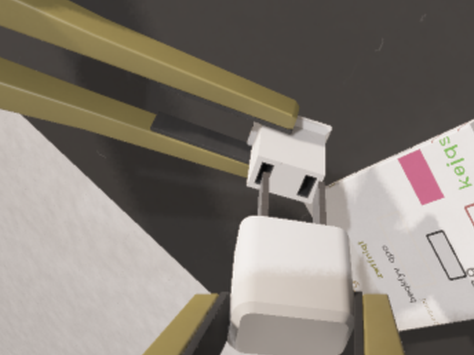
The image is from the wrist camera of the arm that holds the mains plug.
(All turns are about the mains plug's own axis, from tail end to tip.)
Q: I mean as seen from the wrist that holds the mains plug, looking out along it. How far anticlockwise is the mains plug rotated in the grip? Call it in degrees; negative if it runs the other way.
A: -15
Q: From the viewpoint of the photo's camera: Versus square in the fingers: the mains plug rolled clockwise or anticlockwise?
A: Clockwise
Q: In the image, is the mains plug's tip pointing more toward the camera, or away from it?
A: Away
